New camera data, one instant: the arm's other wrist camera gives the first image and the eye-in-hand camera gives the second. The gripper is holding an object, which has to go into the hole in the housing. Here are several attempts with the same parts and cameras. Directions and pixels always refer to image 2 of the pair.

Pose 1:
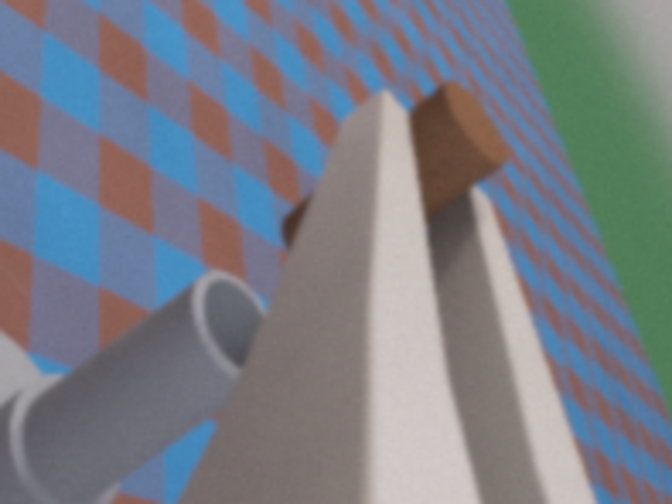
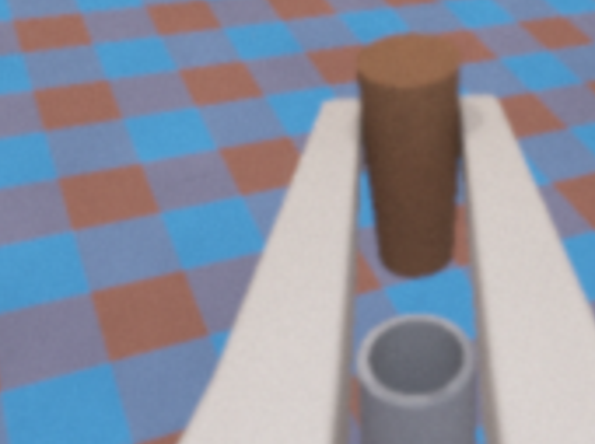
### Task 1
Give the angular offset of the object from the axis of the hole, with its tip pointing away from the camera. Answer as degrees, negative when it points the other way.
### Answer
0.4

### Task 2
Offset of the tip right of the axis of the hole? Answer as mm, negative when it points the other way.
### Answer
0.3

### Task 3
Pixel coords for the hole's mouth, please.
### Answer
[416, 355]

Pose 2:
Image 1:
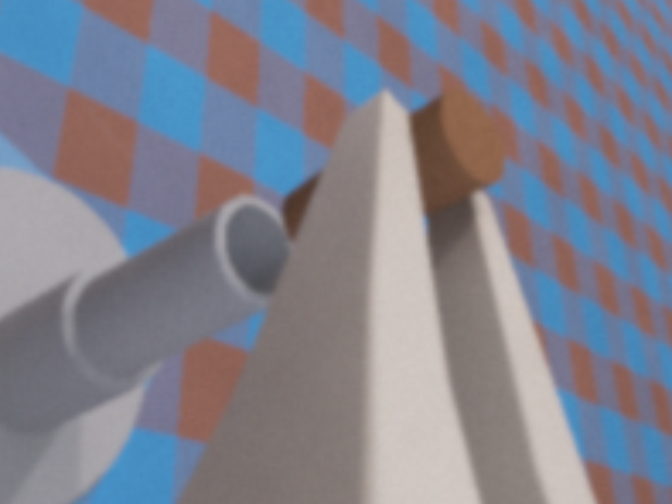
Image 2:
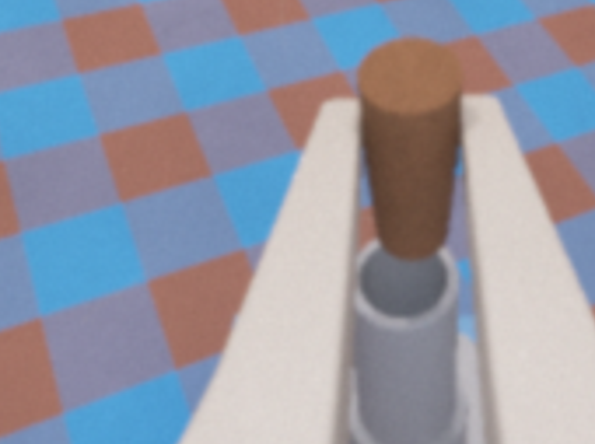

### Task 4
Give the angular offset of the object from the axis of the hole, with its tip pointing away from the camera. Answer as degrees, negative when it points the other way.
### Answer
0.0

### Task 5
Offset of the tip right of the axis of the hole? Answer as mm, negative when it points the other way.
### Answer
1.5

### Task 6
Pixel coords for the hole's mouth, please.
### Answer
[403, 277]

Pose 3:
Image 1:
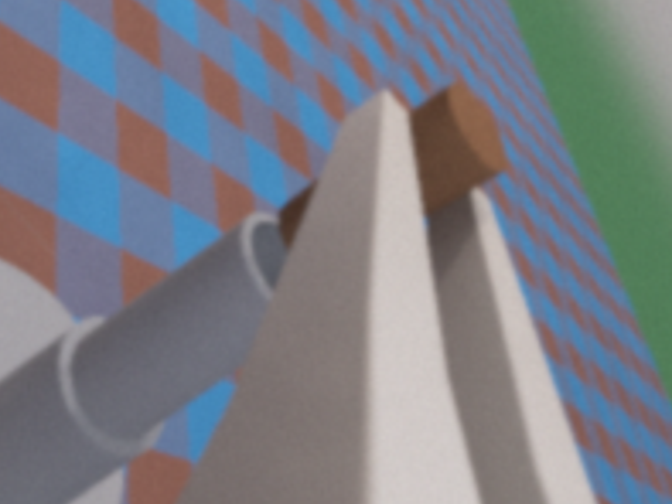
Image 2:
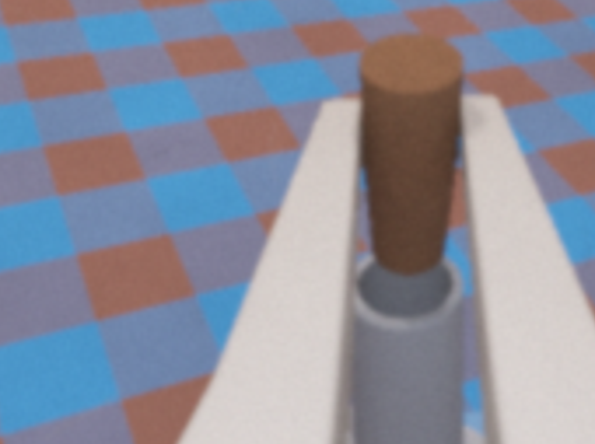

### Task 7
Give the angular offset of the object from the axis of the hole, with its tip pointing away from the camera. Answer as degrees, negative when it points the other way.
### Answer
3.6

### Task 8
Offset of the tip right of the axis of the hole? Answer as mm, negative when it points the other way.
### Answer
0.6

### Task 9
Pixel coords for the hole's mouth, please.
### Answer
[405, 283]

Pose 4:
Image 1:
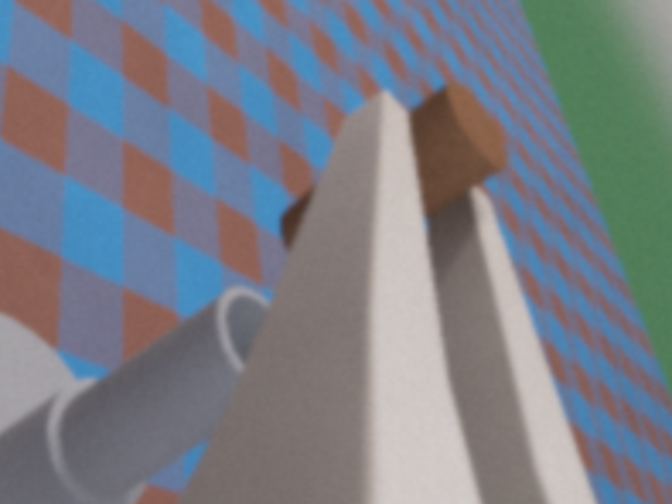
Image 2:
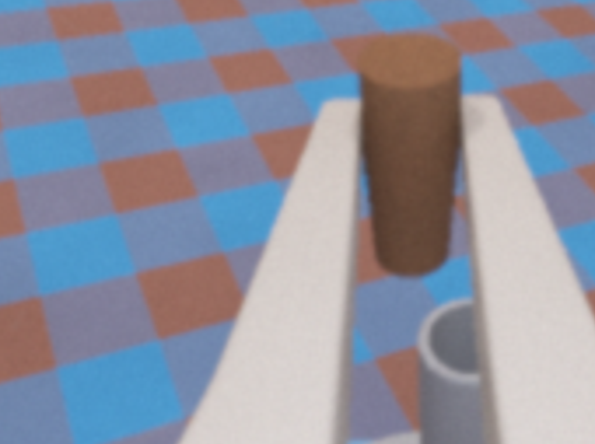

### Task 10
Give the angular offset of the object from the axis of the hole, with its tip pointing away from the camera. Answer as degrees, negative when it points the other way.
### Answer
-0.1

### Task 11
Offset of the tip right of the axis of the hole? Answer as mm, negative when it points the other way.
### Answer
-8.9

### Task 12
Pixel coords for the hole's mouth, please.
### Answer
[472, 337]
